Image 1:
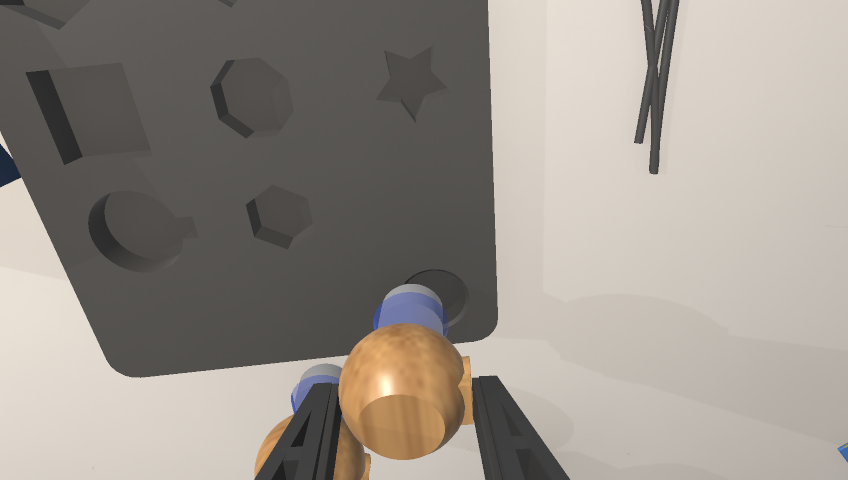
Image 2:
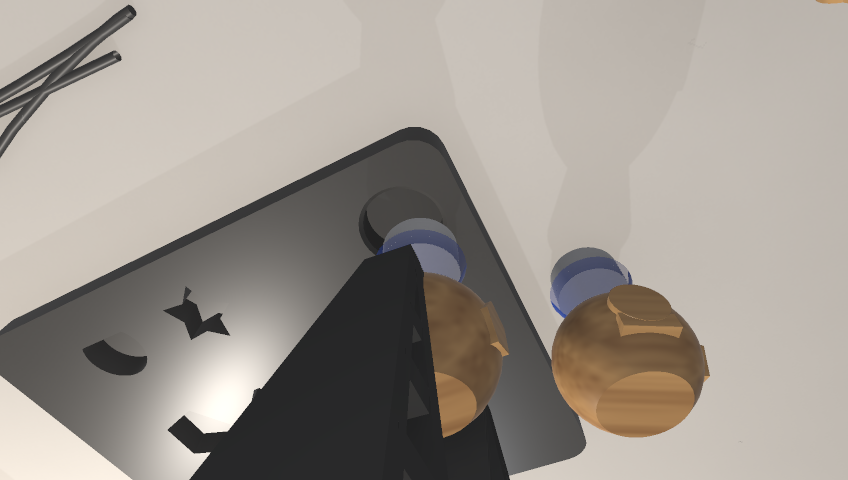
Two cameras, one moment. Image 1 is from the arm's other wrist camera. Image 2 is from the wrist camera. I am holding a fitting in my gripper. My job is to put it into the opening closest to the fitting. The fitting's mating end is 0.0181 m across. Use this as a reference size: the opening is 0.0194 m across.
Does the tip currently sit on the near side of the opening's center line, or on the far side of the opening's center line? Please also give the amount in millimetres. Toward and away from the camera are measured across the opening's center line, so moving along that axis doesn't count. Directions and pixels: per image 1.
far side, 1.5 mm
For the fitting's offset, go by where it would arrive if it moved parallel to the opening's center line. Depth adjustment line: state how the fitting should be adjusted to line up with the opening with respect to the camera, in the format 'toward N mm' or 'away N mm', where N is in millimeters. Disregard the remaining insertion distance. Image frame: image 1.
toward 1.5 mm
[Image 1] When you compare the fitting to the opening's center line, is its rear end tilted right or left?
left
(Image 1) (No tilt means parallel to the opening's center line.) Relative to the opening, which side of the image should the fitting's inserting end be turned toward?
Left
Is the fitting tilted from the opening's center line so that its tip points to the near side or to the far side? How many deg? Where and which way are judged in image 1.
far side, 1°
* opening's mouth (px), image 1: [433, 300]
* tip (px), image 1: [412, 308]
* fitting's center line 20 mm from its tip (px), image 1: [408, 351]
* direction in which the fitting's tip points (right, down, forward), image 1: [0.03, -0.42, 0.91]
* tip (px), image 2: [420, 247]
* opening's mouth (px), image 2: [402, 227]
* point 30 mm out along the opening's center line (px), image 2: [393, 303]
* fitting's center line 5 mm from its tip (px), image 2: [420, 259]
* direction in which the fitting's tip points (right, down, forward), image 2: [-0.01, -0.57, 0.82]
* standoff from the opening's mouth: 0.9 mm
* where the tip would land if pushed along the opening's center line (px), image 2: [420, 245]
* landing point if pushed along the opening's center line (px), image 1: [412, 307]
